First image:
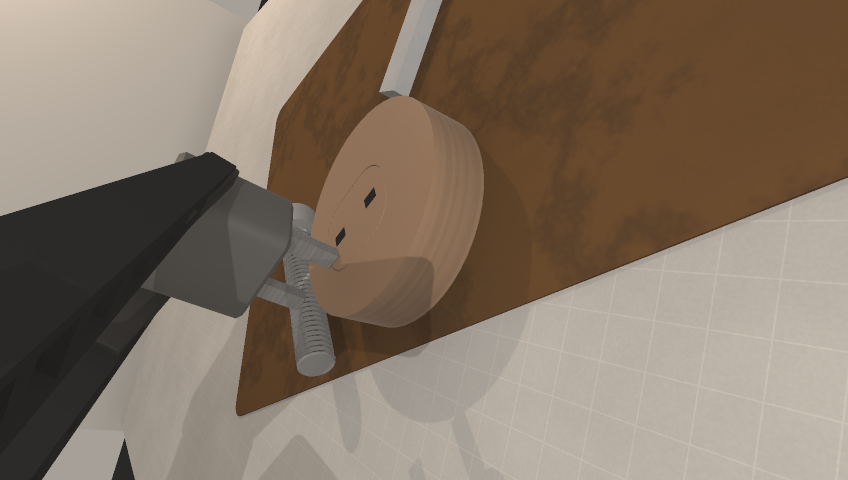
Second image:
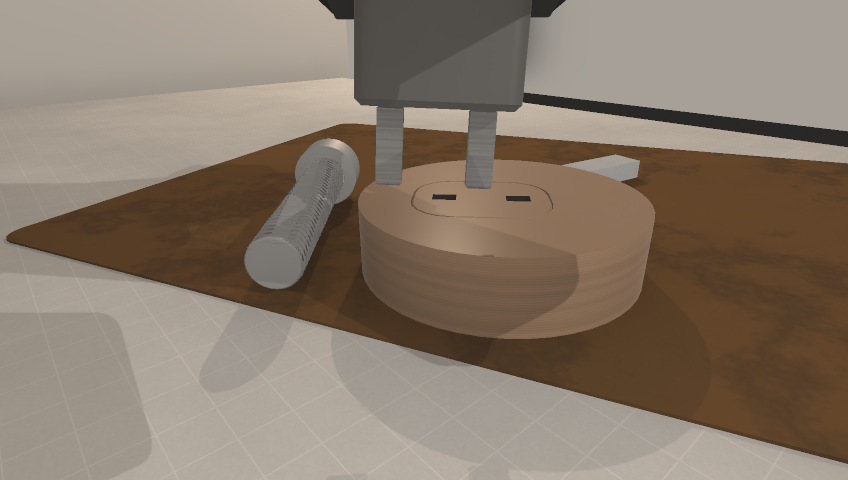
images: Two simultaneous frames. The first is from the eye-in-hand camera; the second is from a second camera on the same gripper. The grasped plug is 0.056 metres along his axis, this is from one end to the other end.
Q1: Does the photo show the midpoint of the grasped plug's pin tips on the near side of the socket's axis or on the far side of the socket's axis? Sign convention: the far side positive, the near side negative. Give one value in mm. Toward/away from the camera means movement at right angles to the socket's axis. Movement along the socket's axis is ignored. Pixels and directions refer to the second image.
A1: -24
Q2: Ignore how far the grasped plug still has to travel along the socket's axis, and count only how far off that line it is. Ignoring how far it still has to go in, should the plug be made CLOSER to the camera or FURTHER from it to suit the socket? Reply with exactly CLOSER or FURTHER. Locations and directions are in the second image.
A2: FURTHER
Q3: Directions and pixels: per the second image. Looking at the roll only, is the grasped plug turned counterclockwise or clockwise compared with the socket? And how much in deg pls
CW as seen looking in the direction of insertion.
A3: Counterclockwise, 5.0 degrees
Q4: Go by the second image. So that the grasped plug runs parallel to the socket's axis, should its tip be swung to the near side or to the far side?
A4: Far side
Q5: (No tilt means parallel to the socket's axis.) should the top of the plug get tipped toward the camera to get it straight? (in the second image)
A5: yes
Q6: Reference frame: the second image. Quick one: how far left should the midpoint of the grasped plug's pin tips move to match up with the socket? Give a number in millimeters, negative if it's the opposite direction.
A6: -13
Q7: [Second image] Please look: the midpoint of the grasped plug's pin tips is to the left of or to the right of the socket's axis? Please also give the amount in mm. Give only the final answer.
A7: Left, 13 mm
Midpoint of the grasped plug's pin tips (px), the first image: (317, 281)
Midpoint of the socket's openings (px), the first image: (354, 218)
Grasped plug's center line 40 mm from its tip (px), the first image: (202, 234)
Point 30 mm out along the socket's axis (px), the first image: (279, 192)
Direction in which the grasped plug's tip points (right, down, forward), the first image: [0.79, 0.39, 0.47]
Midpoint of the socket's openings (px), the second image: (481, 197)
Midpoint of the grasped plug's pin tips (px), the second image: (433, 185)
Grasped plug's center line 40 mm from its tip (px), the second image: (441, 10)
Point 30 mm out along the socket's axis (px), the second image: (485, 94)
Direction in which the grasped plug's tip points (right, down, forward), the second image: [-0.04, 0.96, 0.27]
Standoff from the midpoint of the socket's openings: 11 mm
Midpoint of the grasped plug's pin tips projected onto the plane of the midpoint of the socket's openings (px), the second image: (433, 228)
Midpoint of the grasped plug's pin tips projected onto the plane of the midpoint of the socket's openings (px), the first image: (346, 288)
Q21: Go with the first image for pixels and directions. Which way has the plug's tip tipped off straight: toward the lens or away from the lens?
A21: Toward the lens, by 4.7°.
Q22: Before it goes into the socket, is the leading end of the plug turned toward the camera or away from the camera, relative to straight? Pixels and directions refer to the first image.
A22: toward
